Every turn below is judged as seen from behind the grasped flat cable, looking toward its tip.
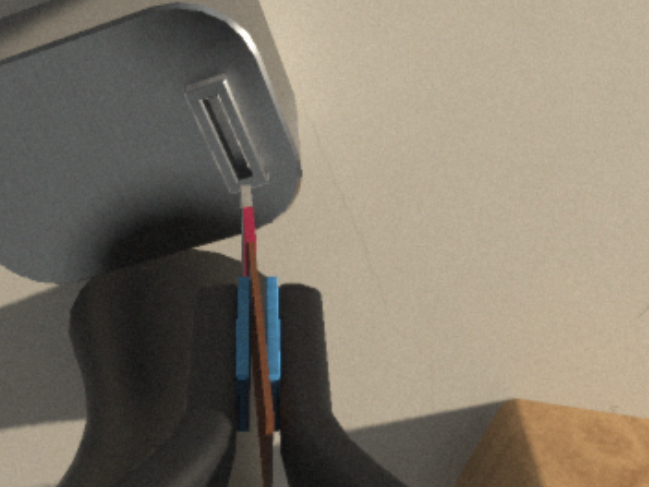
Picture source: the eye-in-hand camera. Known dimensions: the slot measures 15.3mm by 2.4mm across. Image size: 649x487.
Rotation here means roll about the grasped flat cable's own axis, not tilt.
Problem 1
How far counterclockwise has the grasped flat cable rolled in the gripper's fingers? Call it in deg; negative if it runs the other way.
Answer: 0
